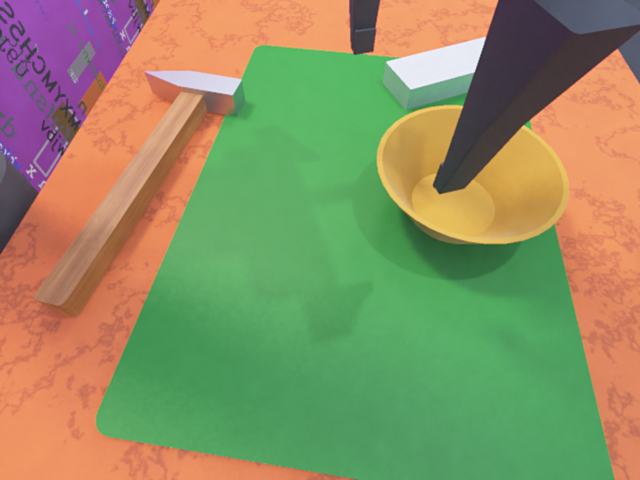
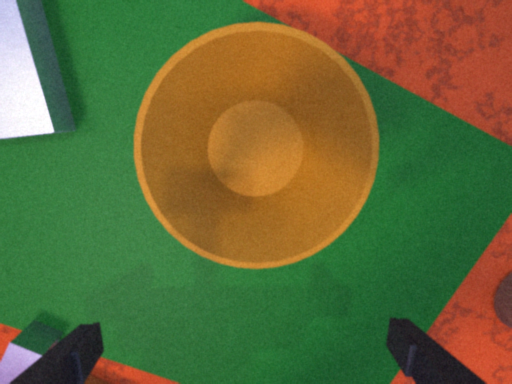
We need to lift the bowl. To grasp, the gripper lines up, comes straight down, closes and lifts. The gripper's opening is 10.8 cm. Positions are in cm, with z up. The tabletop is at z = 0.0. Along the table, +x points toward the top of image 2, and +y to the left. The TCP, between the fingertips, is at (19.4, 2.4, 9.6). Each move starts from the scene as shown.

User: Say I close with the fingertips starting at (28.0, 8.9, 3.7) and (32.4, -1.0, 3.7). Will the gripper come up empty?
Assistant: Yes

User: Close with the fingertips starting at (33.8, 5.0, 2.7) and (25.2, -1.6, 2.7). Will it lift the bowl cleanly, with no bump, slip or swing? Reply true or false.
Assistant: false

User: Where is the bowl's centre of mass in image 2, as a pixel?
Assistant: (256, 153)

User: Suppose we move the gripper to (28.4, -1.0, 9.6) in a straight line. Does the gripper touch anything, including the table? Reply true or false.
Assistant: false
